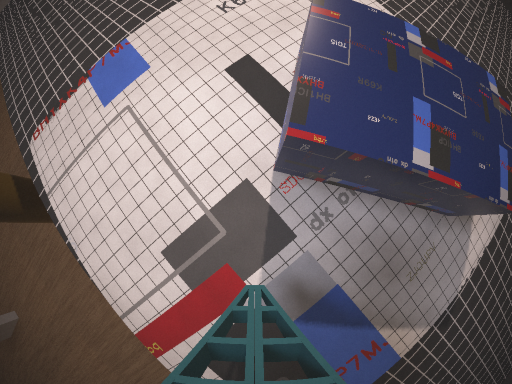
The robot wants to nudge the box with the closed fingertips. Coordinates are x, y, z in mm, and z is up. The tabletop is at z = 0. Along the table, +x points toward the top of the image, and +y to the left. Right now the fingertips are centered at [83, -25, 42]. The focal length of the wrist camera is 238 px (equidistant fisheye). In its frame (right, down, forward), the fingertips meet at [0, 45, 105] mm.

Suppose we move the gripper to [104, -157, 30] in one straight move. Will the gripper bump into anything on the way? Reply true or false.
false
